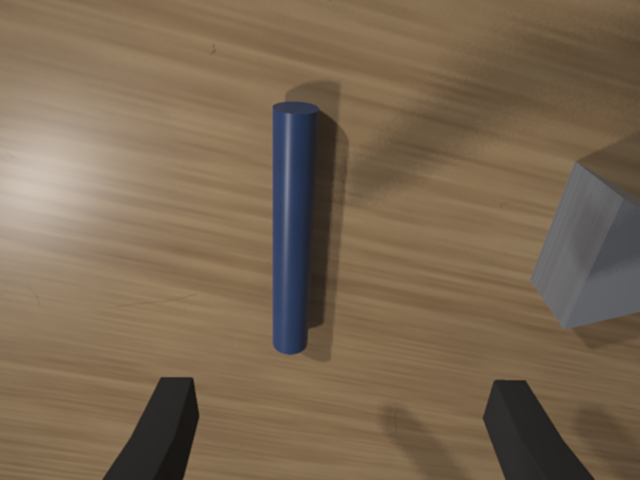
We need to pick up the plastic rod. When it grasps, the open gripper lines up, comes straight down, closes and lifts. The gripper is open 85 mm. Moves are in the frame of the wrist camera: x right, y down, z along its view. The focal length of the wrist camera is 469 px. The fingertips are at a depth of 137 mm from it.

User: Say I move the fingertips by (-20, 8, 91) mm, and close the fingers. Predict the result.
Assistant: The fingers miss it, and close on air.

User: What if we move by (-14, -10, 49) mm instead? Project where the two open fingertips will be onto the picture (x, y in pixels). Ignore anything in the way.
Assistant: (192, 331) and (407, 333)
